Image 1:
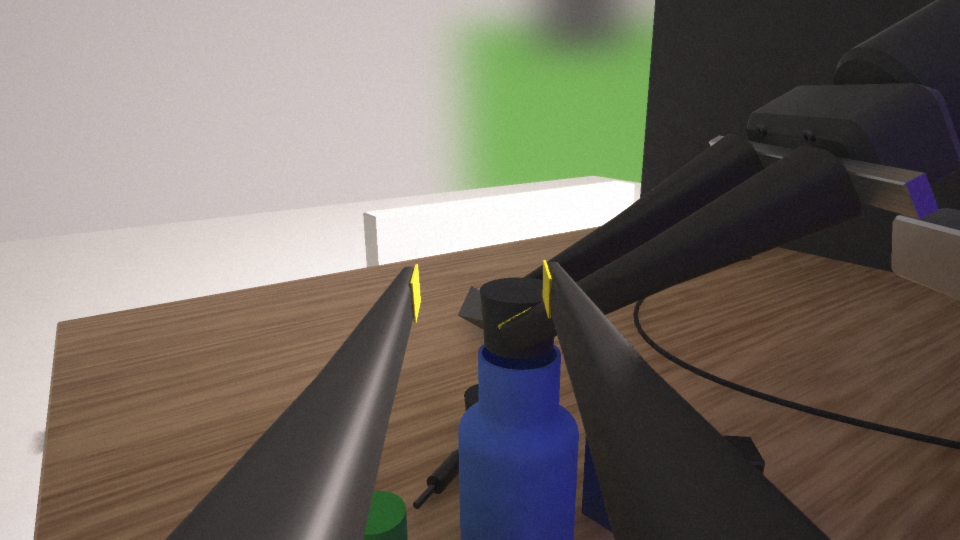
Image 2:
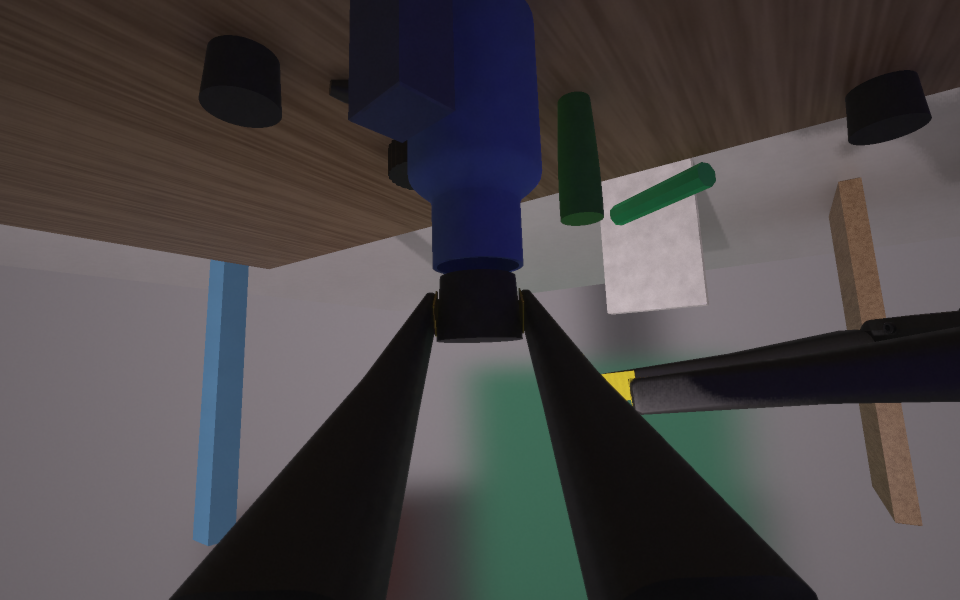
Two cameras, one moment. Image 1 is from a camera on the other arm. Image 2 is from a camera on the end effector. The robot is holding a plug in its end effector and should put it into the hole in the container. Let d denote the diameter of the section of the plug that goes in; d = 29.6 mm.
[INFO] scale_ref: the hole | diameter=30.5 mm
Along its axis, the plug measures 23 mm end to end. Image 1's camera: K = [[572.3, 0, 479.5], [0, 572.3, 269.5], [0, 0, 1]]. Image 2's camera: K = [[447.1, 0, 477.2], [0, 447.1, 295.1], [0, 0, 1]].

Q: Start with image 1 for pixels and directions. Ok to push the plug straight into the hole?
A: Yes. It's lined up and straight, so push it straight in.
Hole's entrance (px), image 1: [519, 352]
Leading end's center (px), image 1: [518, 343]
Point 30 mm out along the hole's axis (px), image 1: [520, 282]
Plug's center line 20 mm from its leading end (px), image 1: [519, 297]
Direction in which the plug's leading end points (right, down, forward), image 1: [0.01, 0.96, 0.29]
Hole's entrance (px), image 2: [477, 267]
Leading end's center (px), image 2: [477, 277]
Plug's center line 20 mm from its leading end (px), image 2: [479, 331]
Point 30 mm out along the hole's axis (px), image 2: [480, 348]
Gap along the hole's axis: 3.8 mm
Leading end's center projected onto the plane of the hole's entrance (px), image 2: [477, 267]
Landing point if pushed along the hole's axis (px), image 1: [518, 352]
